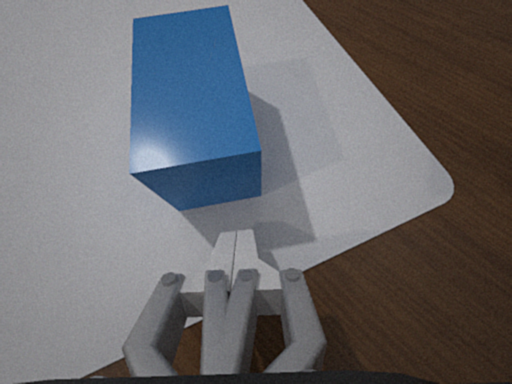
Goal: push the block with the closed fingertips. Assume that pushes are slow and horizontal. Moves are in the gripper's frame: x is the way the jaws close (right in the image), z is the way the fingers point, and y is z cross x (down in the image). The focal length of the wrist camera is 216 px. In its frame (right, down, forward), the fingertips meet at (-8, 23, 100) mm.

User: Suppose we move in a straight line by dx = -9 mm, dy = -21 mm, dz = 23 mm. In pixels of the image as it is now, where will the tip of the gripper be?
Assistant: (221, 180)

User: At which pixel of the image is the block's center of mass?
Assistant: (202, 114)

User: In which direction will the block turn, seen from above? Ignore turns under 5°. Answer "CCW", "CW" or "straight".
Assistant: straight
